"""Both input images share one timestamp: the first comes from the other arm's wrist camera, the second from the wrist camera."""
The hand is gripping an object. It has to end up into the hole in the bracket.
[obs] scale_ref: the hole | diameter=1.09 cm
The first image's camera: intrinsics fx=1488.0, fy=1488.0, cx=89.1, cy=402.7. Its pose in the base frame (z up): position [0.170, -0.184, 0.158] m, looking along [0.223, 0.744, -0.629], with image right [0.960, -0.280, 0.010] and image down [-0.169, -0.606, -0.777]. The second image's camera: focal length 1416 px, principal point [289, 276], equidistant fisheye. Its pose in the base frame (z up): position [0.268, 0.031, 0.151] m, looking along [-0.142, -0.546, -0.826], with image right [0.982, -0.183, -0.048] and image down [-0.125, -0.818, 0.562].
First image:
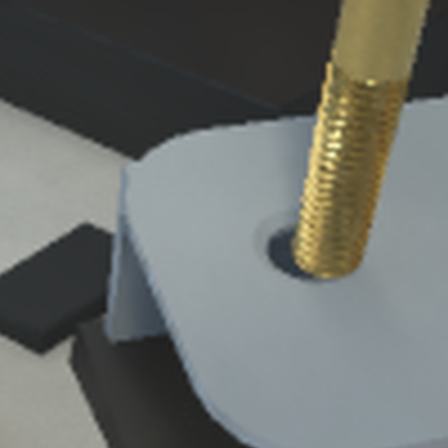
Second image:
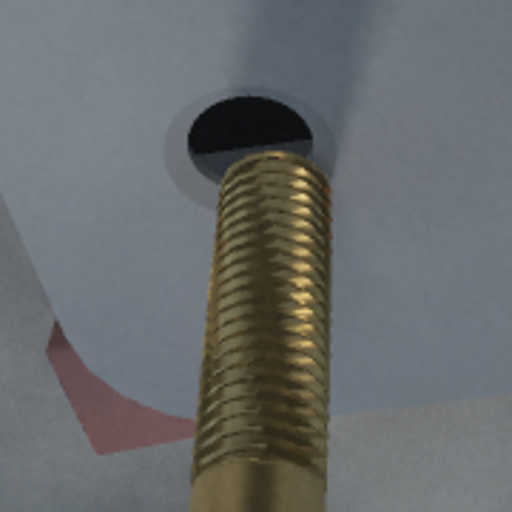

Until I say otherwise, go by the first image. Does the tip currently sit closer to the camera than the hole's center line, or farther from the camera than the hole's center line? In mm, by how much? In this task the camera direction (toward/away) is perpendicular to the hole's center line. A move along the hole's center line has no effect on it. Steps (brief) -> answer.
The first image: tip at [327, 254], hole at [306, 245]
The second image: tip at [275, 190], hole at [249, 155]
Let g be the gap along the axis, d the offset away from the first image's camera, and s the offset to the right in the first image
s ≈ 3.2 mm
In the first image it looks -0.6 mm out along the axis: 0.74 g + 0.68 d - 0.01 s = -0.6
In the second image it looks 3.0 mm out along the axis: 0.65 g - 0.72 d + 0.22 s = 3.0
Solving: g = 1.2 mm, d = -2.1 mm
Answer: 2.1 mm closer
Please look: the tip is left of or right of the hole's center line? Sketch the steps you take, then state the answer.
Tip at [327, 254], hole at [306, 245]
Gap along the axis ≈ 1.2 mm
Pushed straight in, it lands at [326, 260]
Its miss has a component of 23.0 px right
Scale that way ≈ 7.28 px/mm
Offset = 23.0 / 7.28 = 3.2 mm
Answer: right
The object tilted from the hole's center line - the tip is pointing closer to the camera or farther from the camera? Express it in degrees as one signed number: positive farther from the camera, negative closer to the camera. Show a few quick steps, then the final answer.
If it were straight, the object would be seen about 47° from end-on
It's seen about 47° from end-on
Its rear end leans 47 - 47 = 0°
Answer: 0
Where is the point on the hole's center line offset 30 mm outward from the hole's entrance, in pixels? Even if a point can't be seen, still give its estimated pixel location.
[349, 70]
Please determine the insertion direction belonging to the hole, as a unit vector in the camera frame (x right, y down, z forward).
[-0.07, 0.64, 0.76]
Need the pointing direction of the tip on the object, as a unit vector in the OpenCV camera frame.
[-0.04, 0.65, 0.76]
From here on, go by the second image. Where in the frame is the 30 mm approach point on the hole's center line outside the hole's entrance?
[237, 432]
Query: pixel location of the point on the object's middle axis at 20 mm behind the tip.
[265, 364]
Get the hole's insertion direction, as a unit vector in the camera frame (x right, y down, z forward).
[0.01, -0.71, 0.70]
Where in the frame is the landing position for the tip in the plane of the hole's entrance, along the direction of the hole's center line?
[276, 181]
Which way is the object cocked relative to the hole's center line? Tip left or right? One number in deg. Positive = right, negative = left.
1
